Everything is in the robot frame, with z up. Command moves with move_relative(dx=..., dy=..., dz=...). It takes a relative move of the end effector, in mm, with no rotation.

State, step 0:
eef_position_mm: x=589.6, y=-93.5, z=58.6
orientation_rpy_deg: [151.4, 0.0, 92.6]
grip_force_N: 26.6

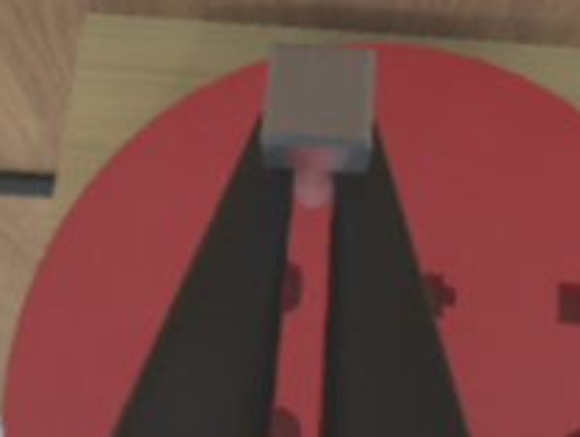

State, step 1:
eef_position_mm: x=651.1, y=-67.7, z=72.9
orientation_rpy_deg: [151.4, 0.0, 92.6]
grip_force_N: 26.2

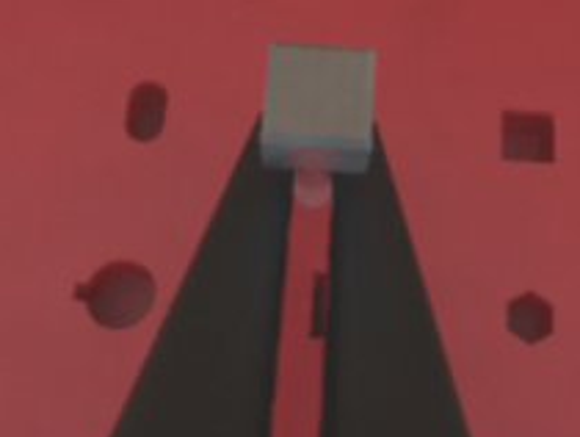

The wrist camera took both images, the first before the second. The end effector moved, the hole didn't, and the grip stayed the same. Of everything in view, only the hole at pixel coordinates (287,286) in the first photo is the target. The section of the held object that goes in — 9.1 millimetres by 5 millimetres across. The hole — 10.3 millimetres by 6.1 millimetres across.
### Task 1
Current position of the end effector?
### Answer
x=651.1, y=-67.7, z=72.9
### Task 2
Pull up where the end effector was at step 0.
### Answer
x=589.6, y=-93.5, z=58.6
